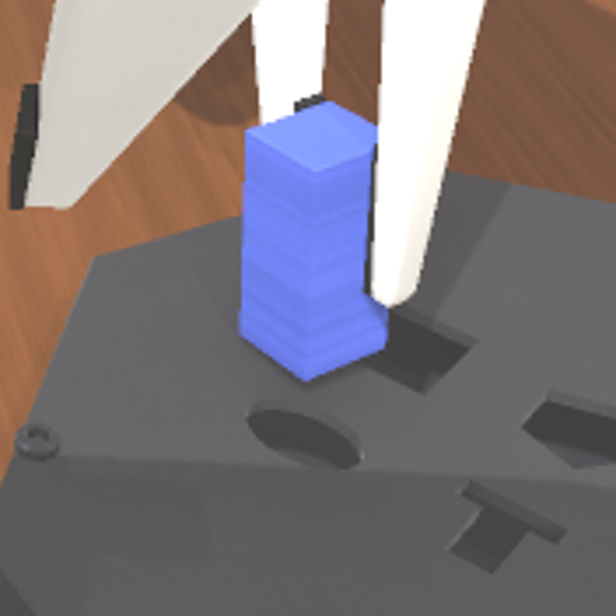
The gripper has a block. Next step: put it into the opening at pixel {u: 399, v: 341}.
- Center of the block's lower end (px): (311, 342)
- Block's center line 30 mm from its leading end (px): (321, 154)
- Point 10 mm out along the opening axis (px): (414, 286)
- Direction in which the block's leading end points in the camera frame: [0.08, 0.84, 0.54]
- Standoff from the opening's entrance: 2.9 mm
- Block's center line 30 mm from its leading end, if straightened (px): (352, 165)
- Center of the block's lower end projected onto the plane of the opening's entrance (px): (308, 358)
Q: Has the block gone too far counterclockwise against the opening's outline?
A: No
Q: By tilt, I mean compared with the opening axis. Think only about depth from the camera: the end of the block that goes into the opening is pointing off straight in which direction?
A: Toward the camera
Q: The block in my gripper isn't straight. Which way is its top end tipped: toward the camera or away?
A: Away from the camera.
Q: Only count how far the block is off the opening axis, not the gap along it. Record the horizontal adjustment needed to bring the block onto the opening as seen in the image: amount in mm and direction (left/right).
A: 11.7 mm right
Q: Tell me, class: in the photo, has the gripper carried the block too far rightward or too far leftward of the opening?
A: It has carried it too far leftward.
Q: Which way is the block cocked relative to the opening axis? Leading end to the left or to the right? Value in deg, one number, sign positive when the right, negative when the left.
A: 8
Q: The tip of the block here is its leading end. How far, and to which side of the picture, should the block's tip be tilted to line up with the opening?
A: 8° to the left
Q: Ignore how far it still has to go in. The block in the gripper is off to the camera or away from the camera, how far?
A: To the camera, 8.8 mm.
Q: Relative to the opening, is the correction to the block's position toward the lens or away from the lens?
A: Away from the lens
